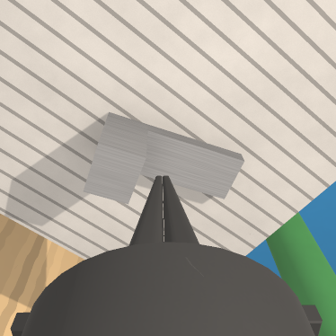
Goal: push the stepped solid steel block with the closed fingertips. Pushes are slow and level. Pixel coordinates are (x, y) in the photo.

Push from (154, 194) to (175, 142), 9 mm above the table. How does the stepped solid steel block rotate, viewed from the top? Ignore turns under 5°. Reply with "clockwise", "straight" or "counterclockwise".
counterclockwise
